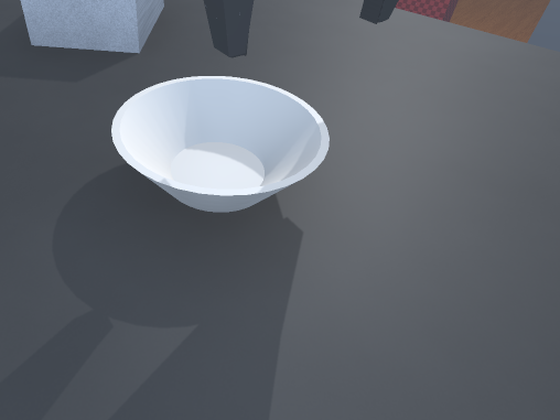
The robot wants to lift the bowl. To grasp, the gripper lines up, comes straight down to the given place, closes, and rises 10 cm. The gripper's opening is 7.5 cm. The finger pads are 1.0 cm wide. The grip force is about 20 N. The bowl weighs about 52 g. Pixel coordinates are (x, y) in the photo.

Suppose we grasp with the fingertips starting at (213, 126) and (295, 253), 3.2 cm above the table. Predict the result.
The fingers miss it, and close on air.
